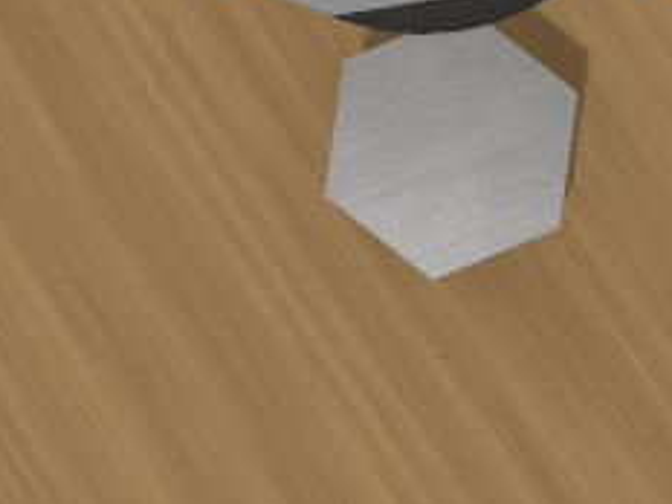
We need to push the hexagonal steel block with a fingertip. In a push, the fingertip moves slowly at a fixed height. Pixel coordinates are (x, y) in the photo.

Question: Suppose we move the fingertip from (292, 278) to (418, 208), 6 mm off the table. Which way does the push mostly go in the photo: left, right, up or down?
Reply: right

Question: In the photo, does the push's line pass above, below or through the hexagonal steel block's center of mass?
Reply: Below it

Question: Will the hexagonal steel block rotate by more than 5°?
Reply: Yes
